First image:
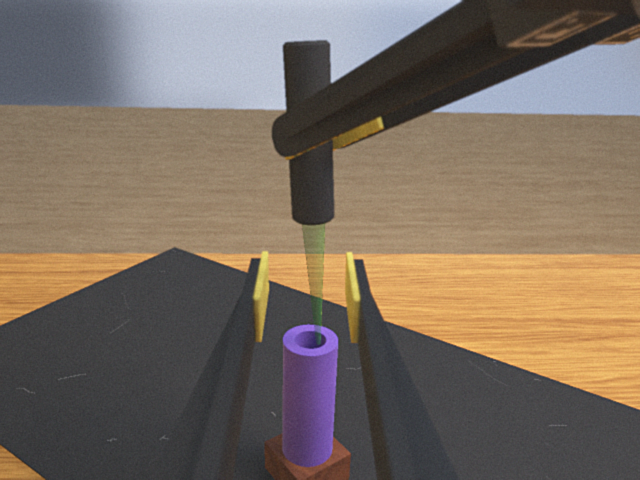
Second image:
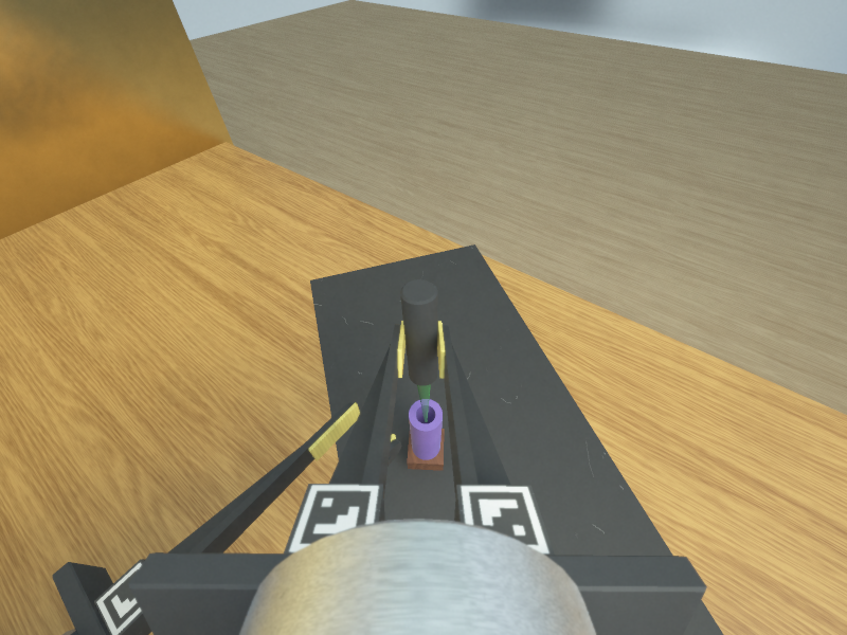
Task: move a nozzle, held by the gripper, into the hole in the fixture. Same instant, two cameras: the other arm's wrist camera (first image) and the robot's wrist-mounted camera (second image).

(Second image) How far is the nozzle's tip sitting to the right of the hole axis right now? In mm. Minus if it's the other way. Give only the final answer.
0.0

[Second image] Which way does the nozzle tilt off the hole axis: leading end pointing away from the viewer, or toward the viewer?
toward

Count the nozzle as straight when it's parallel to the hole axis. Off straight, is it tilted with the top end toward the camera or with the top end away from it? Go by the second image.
Top away

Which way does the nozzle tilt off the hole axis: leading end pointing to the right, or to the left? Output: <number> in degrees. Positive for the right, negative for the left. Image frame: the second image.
+1

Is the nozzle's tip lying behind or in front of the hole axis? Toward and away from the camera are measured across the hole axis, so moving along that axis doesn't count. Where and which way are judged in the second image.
in front

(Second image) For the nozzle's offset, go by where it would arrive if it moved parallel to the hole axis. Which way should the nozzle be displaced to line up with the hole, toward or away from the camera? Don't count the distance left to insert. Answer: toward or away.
away
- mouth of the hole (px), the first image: [310, 339]
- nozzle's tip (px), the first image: [318, 343]
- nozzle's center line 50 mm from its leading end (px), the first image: [313, 225]
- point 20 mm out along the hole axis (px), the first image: [311, 296]
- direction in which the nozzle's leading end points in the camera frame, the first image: [0.04, 0.93, 0.37]
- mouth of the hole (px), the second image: [425, 414]
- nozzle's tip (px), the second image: [425, 421]
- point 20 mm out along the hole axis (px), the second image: [425, 400]
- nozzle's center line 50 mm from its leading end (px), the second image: [423, 377]
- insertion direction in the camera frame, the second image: [0.01, 0.63, 0.77]
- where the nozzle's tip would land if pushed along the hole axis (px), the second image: [425, 421]
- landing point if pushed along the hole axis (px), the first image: [318, 345]

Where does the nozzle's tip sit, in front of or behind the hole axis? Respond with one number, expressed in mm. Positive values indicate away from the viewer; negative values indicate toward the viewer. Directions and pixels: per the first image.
-3.7
